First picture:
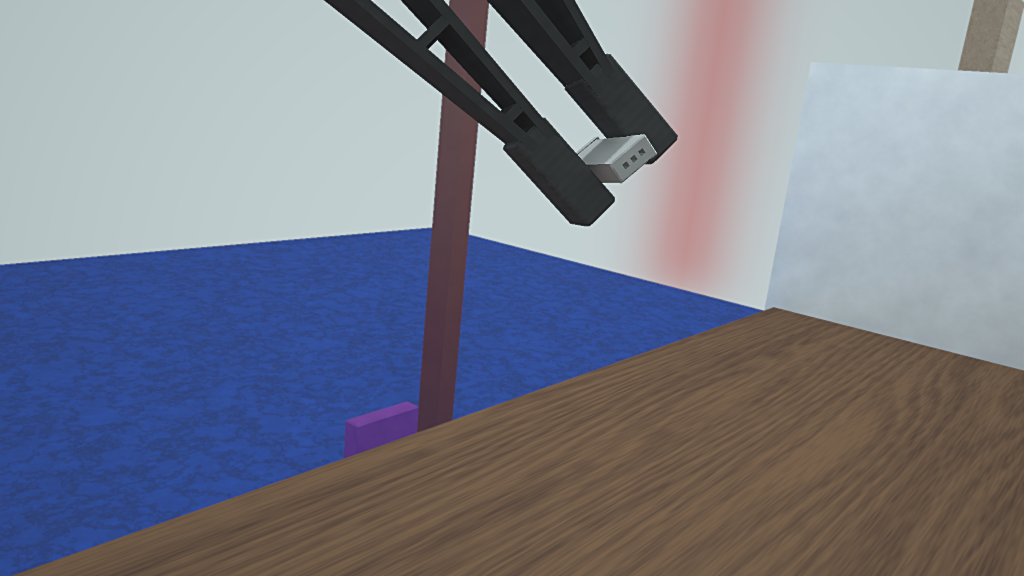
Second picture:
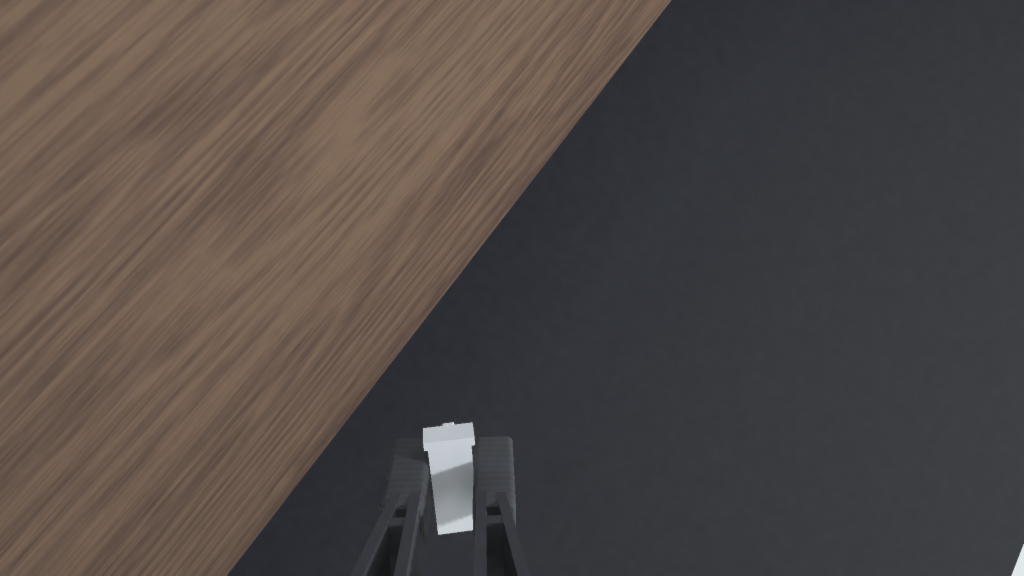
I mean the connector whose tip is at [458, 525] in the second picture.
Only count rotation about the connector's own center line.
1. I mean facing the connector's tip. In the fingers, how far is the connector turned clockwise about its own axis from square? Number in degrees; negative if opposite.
6

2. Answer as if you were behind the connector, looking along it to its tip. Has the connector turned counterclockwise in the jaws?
yes

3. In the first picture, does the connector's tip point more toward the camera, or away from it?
toward
